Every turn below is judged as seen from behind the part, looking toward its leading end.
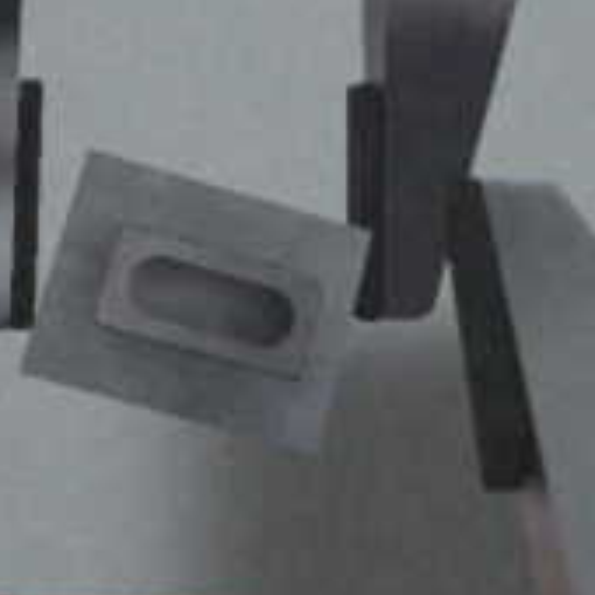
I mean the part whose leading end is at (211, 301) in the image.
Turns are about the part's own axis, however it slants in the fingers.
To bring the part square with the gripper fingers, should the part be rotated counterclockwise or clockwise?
Clockwise
